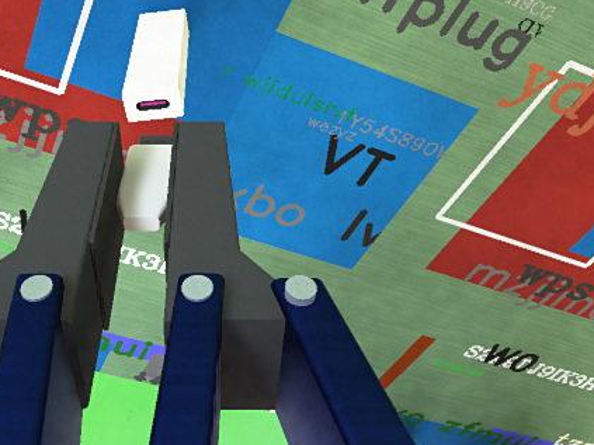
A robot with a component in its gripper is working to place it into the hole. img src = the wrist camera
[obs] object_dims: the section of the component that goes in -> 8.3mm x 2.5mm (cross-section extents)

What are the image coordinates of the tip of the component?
(156, 139)
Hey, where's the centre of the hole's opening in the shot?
(152, 105)
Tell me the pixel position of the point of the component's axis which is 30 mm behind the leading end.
(143, 211)
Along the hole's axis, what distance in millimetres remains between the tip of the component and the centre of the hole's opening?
10.3 mm
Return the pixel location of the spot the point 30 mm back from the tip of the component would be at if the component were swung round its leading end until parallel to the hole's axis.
(145, 226)
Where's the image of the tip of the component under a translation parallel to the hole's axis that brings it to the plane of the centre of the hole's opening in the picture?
(159, 115)
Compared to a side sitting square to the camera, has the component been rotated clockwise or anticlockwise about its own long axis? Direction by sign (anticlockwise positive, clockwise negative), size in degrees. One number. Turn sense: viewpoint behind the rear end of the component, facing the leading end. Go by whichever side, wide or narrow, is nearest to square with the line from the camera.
+11
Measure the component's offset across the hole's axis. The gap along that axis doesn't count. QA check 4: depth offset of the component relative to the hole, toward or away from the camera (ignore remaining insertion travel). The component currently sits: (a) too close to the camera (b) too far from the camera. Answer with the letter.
b
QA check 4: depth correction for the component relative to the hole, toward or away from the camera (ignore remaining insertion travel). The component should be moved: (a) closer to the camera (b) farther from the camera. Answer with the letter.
a
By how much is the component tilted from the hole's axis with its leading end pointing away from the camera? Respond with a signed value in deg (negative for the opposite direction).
+7
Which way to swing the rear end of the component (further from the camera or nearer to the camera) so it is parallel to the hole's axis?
Further
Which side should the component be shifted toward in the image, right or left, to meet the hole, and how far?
Left, 2.0 mm
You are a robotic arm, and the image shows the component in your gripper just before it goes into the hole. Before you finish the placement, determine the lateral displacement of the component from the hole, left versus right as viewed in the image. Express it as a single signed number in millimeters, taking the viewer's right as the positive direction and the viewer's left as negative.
+2.0 mm
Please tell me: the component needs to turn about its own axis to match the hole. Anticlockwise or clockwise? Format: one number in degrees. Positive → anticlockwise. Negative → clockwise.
+7
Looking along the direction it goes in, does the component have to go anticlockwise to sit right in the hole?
Yes
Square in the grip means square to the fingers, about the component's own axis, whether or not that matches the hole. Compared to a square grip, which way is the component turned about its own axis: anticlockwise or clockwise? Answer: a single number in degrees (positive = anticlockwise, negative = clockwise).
0
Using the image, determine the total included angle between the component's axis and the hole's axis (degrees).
7 deg
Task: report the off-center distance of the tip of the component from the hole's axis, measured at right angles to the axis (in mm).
3.6 mm
